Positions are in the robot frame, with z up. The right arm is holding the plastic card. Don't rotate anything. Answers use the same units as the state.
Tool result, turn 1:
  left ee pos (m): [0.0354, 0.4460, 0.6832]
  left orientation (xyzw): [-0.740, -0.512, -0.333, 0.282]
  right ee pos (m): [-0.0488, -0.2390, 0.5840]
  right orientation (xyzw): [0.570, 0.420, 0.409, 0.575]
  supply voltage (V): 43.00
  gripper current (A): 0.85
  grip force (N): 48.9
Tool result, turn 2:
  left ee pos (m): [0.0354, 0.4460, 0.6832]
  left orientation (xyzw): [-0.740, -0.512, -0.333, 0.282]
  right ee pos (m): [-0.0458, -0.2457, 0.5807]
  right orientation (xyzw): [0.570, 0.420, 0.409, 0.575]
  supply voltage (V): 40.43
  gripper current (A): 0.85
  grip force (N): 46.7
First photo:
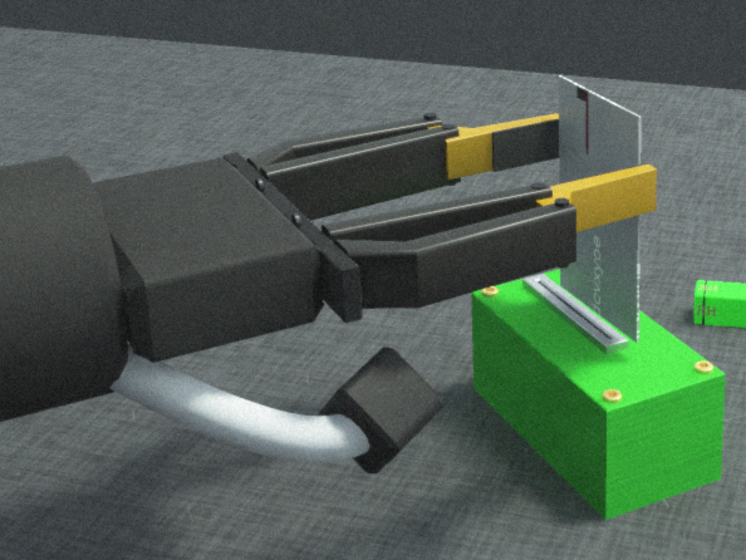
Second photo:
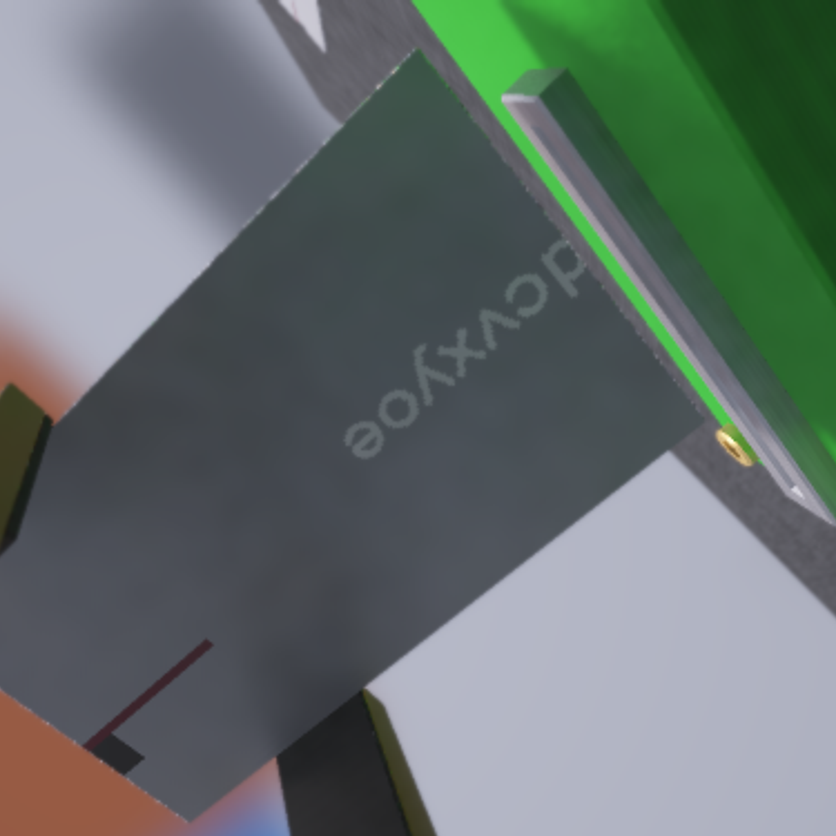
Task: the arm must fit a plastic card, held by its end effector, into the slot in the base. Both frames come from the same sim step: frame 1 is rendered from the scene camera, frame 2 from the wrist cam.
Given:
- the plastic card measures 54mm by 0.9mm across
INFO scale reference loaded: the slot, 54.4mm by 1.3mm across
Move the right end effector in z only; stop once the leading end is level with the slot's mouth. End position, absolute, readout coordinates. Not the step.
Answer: [-0.0458, -0.2457, 0.5776]

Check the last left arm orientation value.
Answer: [-0.740, -0.512, -0.333, 0.282]
